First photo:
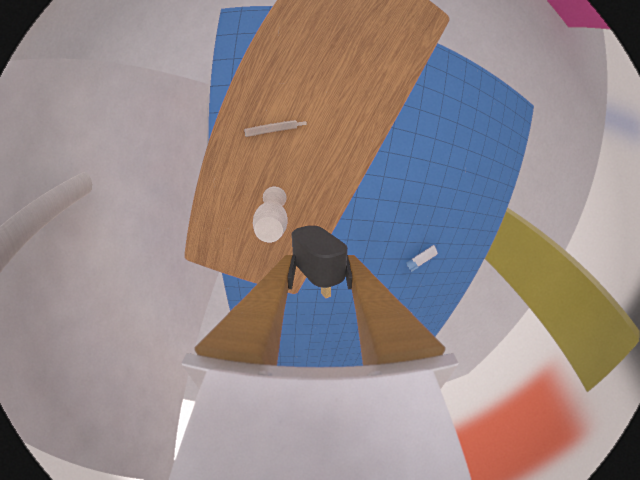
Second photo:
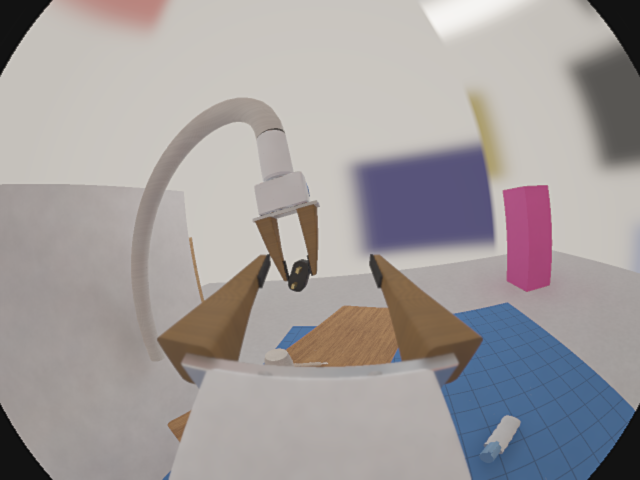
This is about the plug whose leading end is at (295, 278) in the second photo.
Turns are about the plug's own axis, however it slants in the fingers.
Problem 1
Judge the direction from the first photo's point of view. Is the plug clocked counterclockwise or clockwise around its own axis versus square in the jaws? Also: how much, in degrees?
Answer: Counterclockwise, 31°
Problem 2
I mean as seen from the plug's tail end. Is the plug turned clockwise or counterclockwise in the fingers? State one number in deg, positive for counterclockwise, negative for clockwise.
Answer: +31
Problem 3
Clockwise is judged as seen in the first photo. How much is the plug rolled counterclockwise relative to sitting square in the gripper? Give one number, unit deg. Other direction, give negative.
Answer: +31
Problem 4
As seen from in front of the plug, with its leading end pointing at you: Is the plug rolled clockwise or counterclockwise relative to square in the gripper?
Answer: Clockwise
